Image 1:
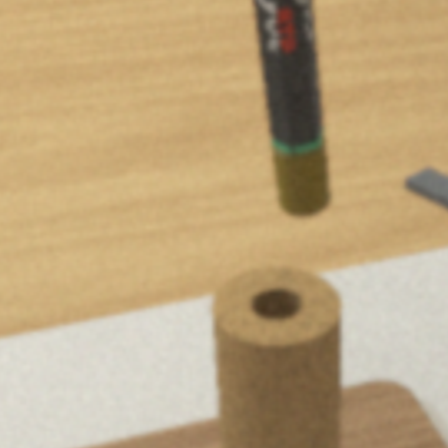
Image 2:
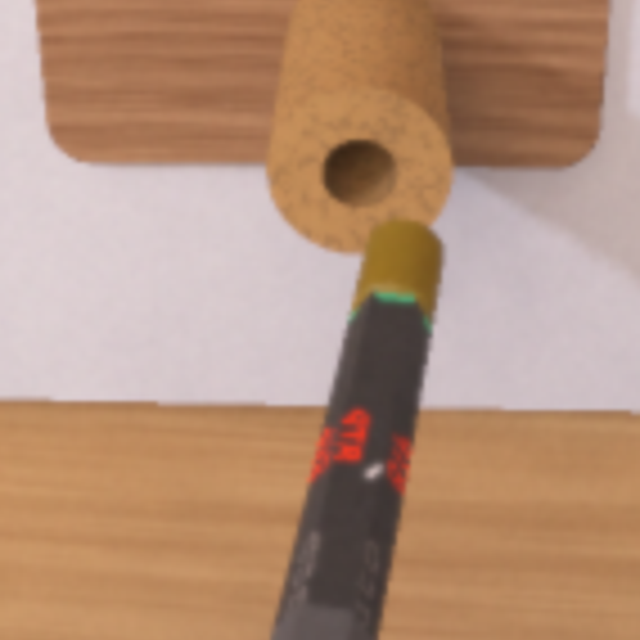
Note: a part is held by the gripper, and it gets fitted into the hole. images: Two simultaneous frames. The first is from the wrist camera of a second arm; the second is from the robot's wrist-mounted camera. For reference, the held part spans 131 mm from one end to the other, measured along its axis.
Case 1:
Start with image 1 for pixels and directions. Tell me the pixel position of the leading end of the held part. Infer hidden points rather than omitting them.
[305, 204]
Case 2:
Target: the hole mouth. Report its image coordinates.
[276, 304]
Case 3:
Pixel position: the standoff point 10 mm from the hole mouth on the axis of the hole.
[275, 253]
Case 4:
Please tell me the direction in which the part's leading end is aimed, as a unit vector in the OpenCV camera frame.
[0.10, 0.72, 0.69]
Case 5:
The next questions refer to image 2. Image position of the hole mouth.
[359, 173]
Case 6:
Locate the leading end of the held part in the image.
[406, 246]
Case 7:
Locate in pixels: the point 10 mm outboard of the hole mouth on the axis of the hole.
[358, 213]
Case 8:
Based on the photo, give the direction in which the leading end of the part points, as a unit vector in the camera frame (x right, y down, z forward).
[0.21, -0.64, 0.74]
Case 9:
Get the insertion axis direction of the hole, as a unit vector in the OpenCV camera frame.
[0.09, -0.55, 0.83]
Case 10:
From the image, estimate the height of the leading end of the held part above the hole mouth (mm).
18.0
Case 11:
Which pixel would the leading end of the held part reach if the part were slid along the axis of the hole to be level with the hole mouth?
[404, 172]
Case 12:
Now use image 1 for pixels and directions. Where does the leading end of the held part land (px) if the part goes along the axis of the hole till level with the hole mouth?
[305, 297]
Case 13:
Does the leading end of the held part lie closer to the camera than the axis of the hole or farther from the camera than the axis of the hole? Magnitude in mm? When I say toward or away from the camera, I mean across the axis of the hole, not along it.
1.8 mm farther
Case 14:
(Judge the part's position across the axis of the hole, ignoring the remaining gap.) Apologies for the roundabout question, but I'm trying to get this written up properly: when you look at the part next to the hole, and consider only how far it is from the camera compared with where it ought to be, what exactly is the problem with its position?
It's too far from the camera
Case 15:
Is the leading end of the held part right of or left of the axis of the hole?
Right
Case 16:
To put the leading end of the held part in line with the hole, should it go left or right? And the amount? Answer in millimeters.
4.8 mm left
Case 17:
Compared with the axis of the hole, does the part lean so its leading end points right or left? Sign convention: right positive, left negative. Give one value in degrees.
4.6
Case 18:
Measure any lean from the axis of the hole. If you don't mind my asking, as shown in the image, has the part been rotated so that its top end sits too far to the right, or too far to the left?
Its top end sits 4.6° too far to the left.
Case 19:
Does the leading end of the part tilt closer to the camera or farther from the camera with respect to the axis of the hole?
Farther
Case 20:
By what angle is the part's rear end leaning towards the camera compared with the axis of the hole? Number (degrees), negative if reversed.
8.8
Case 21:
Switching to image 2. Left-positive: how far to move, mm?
5.1 mm
